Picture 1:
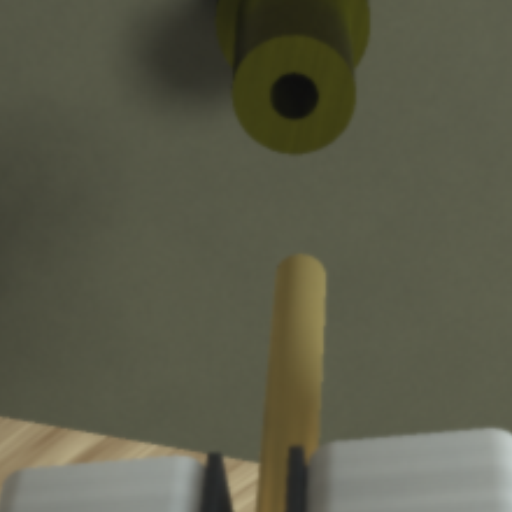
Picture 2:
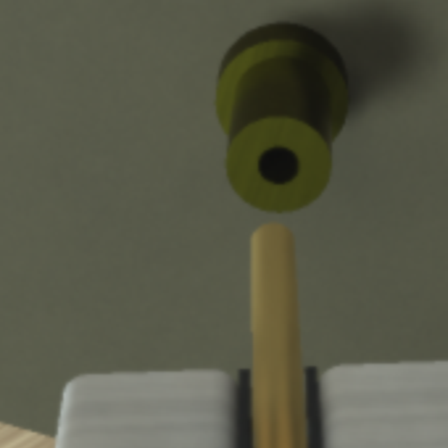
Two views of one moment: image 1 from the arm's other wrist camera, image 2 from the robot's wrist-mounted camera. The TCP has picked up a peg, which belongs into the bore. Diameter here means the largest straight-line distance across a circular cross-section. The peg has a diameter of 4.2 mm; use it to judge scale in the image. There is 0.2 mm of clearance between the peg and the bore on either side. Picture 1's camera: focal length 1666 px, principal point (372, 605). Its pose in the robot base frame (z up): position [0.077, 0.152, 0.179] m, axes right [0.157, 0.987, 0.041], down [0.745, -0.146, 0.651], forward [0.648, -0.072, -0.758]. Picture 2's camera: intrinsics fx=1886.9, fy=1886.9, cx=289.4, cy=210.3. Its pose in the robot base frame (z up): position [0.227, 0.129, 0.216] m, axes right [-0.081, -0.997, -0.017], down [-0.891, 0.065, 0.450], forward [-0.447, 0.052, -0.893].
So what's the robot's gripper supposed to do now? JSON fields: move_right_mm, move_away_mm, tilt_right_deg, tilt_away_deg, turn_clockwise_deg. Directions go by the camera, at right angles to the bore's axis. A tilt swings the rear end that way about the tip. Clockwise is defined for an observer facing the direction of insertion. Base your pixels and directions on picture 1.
{"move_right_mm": -0.4, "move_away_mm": -4.1, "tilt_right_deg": 2, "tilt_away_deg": 0, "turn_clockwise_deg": 0}
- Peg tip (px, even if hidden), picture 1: (300, 273)
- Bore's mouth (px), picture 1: (294, 96)
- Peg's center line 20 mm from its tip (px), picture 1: (292, 411)
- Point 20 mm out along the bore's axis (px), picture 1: (295, 197)
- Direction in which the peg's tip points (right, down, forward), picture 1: [0.00, -0.66, 0.75]
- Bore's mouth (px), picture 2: (278, 165)
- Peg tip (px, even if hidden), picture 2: (272, 239)
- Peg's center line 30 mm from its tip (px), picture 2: (279, 410)
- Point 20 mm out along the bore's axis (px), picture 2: (274, 252)
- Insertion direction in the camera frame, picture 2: [0.02, -0.45, 0.89]
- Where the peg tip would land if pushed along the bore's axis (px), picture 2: (278, 130)
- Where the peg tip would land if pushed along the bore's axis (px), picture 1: (298, 138)
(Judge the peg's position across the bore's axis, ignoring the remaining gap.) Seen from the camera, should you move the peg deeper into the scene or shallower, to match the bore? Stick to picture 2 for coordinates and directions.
Deeper
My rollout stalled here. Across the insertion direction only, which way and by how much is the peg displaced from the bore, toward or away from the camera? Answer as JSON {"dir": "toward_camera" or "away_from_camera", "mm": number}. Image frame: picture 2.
{"dir": "toward_camera", "mm": 4.2}
